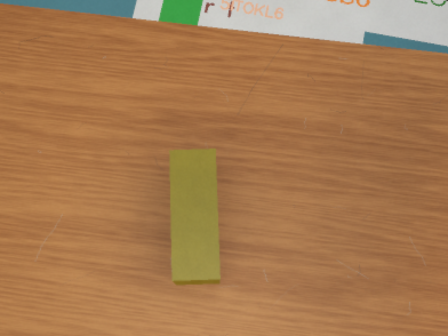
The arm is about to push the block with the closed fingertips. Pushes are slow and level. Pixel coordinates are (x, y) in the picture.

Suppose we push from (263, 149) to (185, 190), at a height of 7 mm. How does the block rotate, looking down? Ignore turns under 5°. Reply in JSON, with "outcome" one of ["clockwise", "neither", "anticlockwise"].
{"outcome": "anticlockwise"}
